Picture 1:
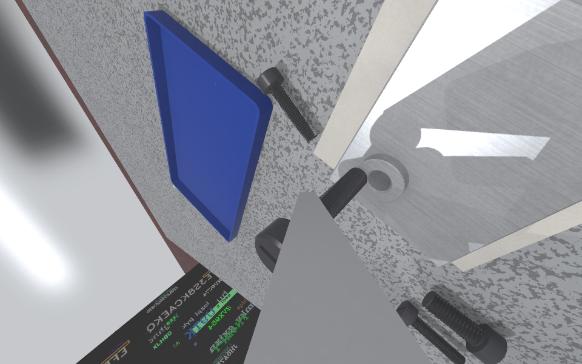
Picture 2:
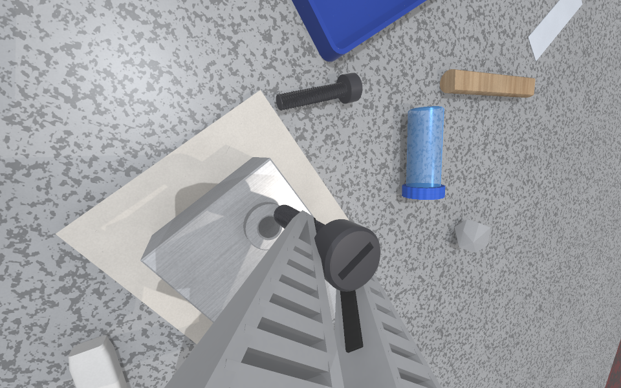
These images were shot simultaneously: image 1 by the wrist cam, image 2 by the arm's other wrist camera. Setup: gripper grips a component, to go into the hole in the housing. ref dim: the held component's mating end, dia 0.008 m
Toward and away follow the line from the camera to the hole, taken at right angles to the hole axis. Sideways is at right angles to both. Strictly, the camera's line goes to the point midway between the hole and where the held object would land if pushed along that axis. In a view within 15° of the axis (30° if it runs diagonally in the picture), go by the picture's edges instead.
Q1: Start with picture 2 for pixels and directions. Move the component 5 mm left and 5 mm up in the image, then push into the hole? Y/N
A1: No. That move goes the wrong way. Shift the component 5 mm left and 5 mm down in the image. Then slide it straight in.
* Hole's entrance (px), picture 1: (378, 181)
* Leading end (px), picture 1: (357, 176)
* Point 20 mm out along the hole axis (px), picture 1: (352, 213)
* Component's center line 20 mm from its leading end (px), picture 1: (329, 205)
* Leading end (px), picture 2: (283, 214)
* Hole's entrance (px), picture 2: (269, 227)
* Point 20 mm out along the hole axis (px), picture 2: (287, 243)
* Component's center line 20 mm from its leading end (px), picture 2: (305, 228)
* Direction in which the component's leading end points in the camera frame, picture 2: [-0.44, -0.15, 0.88]
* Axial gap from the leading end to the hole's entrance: 3 mm
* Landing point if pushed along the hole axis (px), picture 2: (280, 213)
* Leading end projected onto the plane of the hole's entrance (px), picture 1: (361, 173)
